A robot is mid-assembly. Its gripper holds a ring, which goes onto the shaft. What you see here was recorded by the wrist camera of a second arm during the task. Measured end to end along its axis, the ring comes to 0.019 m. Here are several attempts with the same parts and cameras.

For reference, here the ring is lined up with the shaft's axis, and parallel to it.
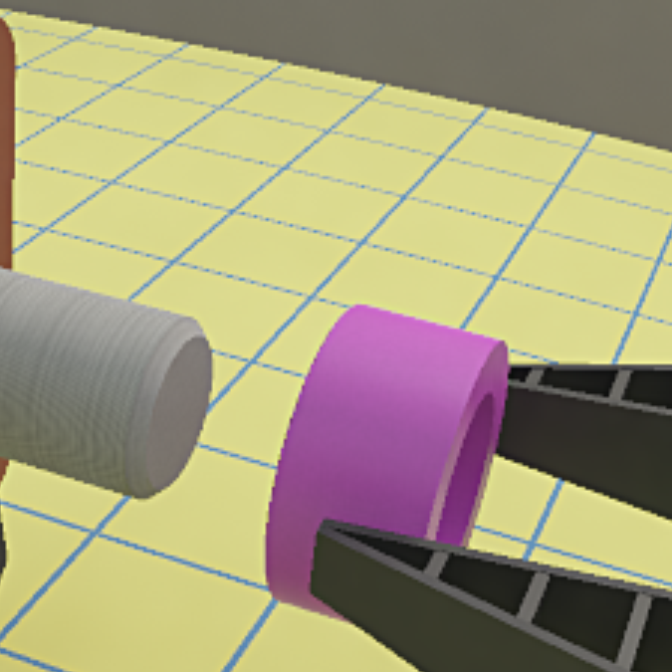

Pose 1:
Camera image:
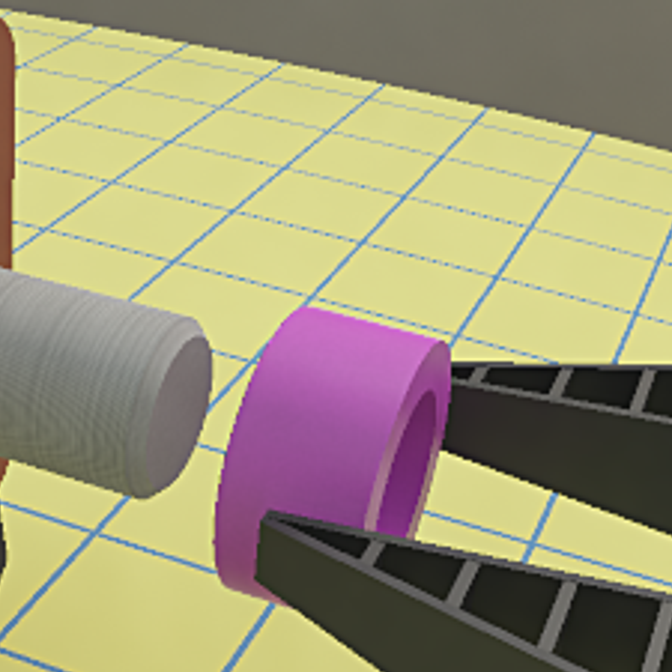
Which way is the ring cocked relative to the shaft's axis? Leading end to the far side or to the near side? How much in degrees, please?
0 degrees
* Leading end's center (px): (271, 448)
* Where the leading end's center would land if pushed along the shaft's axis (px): (195, 426)
